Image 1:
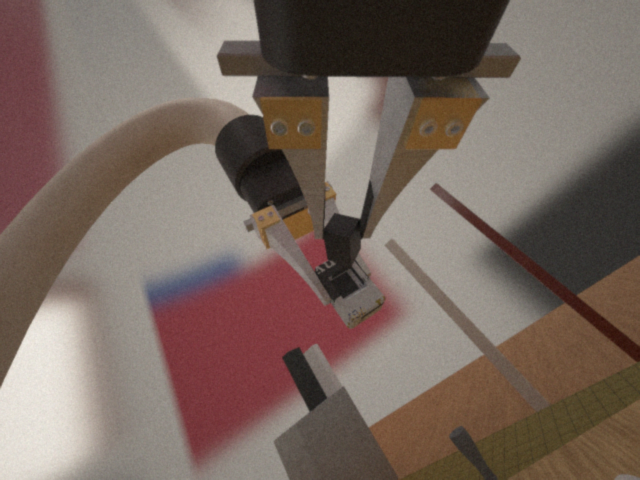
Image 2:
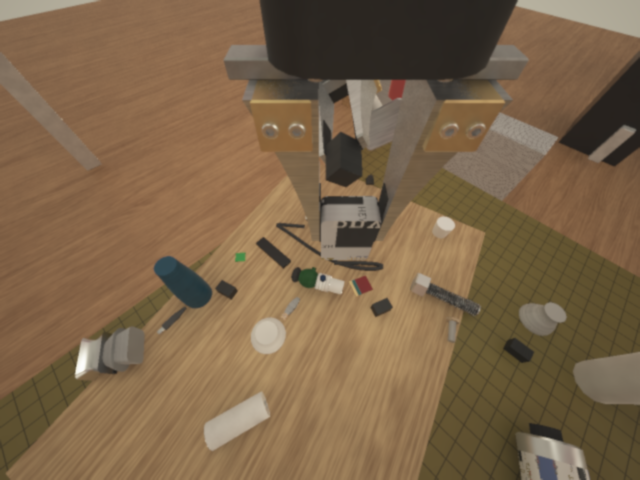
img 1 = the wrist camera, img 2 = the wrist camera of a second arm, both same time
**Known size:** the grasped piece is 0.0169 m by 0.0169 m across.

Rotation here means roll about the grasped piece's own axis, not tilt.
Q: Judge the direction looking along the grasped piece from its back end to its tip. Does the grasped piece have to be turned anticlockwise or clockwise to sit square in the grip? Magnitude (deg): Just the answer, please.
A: Anticlockwise, 27.9 degrees
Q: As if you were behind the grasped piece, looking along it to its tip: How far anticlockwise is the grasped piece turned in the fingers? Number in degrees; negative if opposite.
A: -27.9
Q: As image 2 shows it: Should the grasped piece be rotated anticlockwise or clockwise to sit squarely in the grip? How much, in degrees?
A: Clockwise, 27.9 degrees
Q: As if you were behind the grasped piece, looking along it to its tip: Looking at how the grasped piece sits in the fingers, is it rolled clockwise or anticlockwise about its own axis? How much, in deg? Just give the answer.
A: Clockwise, 27.9 degrees
